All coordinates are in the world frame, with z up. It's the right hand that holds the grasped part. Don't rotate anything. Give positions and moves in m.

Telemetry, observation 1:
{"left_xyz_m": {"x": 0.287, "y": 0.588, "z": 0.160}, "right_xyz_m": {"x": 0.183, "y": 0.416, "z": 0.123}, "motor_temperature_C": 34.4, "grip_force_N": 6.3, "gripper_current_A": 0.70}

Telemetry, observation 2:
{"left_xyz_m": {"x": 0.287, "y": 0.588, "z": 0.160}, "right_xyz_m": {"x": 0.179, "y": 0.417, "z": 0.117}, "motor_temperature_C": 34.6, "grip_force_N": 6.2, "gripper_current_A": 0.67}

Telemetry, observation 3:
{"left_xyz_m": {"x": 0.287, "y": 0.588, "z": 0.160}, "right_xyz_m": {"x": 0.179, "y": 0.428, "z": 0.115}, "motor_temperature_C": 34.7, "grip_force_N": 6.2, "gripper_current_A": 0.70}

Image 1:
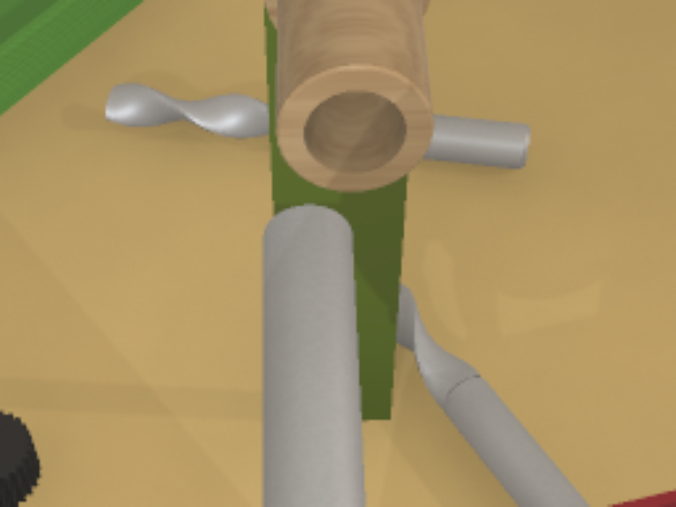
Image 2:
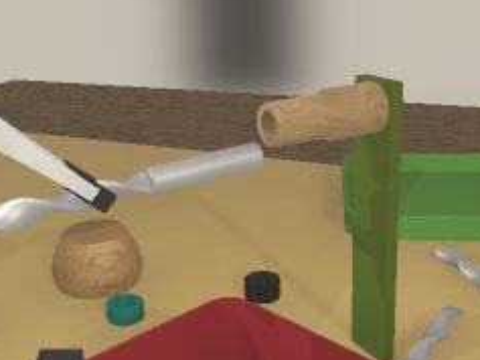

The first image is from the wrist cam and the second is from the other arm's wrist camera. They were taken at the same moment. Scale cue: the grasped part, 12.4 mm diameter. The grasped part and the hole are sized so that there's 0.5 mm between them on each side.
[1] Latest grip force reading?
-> 6.2 N

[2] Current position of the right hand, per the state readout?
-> {"x": 0.179, "y": 0.428, "z": 0.115}

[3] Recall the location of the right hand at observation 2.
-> {"x": 0.179, "y": 0.417, "z": 0.117}

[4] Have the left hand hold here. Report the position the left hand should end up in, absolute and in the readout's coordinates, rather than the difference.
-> {"x": 0.287, "y": 0.588, "z": 0.160}
